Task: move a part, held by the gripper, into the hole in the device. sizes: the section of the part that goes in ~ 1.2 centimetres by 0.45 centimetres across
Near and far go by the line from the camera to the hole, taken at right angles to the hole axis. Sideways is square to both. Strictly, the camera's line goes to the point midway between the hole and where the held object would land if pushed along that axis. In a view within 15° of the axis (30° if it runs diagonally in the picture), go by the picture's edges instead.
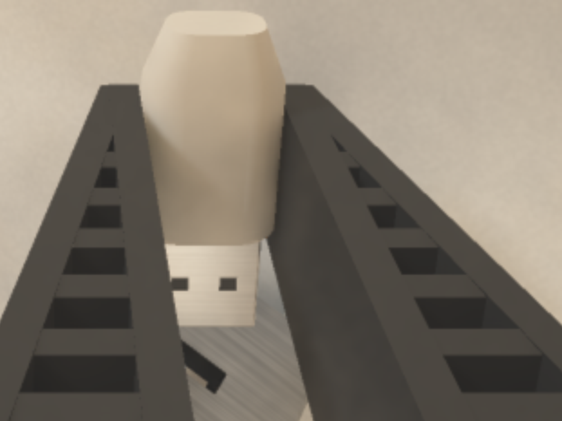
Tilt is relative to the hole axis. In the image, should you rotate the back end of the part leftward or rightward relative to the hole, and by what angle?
Rightward, 29°
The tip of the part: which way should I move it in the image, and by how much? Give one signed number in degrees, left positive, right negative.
29°
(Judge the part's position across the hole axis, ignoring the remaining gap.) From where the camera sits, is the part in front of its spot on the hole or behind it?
behind
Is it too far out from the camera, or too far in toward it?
Too far out from the camera, 3.6 mm.
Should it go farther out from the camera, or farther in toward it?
Farther in toward the camera, 3.6 mm.
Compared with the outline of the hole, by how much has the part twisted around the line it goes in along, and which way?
Anticlockwise, 24°.
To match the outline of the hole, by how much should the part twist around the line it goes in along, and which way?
Clockwise, 24°.
